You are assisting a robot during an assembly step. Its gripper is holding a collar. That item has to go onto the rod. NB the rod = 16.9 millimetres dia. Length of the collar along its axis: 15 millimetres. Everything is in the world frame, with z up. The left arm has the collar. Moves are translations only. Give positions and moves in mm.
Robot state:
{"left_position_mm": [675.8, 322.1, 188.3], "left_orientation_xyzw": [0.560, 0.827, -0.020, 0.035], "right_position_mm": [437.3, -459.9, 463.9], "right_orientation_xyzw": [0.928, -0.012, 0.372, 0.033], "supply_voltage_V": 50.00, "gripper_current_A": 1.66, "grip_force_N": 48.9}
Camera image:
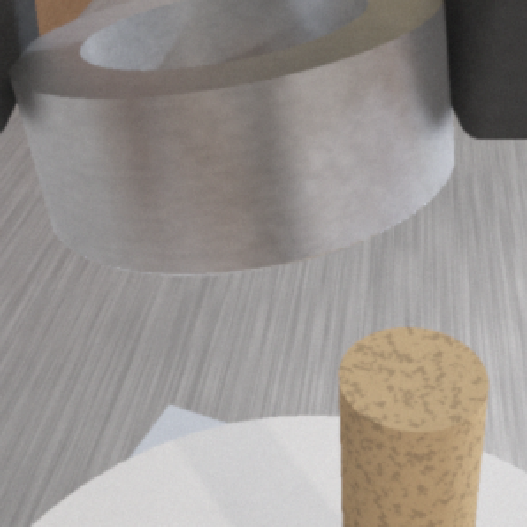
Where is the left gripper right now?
[675.8, 322.1, 188.3]
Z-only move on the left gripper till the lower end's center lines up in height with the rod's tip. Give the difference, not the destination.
[0.0, 0.0, -30.2]
